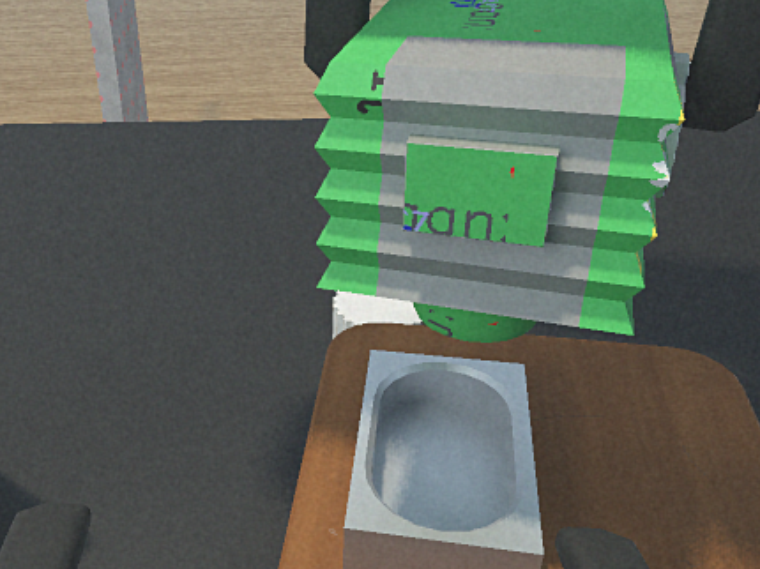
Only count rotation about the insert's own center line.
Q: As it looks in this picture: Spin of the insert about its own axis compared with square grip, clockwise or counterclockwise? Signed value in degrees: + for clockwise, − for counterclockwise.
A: 0.0
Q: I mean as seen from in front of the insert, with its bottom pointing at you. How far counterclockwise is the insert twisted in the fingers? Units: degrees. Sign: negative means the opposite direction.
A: 0.0
